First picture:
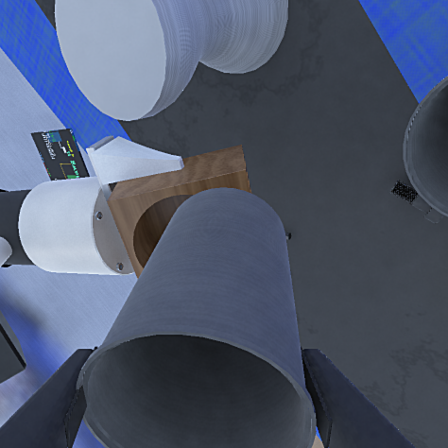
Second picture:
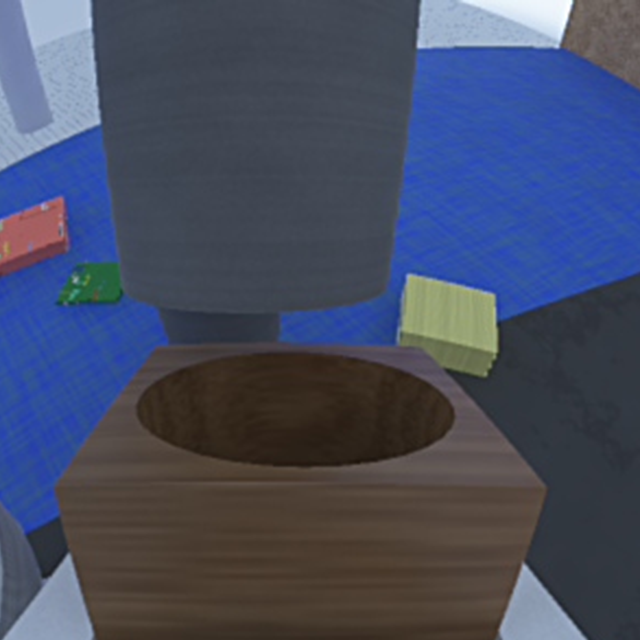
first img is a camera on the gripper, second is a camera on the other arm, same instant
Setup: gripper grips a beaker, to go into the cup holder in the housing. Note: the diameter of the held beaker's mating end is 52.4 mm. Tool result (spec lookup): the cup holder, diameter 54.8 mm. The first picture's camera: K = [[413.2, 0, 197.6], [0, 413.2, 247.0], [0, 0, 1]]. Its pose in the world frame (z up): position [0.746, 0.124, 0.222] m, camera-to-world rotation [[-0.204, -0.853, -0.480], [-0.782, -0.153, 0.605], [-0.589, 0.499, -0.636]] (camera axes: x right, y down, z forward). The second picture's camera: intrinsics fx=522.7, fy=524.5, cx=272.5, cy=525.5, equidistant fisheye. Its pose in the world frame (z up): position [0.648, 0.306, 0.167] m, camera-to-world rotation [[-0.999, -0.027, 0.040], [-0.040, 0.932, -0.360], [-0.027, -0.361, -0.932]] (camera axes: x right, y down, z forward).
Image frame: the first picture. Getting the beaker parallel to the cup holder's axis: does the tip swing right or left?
left
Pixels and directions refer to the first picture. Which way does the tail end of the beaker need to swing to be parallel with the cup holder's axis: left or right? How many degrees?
6.4° right
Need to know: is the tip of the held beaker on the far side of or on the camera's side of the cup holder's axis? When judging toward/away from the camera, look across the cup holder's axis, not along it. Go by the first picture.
camera's side
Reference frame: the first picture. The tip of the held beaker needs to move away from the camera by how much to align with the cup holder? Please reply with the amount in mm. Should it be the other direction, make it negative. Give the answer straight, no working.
+13
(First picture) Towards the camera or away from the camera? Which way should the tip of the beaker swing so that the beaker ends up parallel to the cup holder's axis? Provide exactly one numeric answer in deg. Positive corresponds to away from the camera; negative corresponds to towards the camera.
+2.6
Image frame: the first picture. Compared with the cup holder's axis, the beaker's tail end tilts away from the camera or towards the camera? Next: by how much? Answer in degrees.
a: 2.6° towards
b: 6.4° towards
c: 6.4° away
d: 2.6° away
d
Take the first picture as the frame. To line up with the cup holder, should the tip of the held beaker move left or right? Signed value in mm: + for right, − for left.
-18
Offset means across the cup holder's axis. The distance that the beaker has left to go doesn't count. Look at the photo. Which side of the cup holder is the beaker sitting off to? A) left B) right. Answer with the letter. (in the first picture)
B
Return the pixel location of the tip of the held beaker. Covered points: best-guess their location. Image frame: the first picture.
(225, 242)
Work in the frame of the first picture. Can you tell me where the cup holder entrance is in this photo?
(187, 245)
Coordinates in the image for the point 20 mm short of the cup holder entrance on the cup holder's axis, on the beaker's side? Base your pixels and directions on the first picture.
(184, 267)
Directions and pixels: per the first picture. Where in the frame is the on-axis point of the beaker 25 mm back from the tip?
(219, 274)
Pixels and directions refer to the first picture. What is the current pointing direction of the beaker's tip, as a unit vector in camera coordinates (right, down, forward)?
[0.16, -0.53, 0.84]
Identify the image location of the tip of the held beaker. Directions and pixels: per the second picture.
(254, 273)
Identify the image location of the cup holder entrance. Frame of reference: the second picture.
(295, 393)
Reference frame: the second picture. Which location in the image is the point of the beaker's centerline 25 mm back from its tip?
(254, 150)
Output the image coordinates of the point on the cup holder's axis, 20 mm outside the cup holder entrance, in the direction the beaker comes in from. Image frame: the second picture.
(297, 278)
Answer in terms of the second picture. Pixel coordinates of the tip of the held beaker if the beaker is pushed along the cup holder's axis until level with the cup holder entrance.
(255, 359)
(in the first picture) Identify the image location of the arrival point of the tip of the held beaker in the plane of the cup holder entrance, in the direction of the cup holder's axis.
(225, 223)
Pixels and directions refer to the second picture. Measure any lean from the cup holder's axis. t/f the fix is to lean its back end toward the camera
false
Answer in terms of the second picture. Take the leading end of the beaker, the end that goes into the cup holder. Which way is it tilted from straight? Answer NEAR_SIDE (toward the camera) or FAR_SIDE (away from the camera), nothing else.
FAR_SIDE
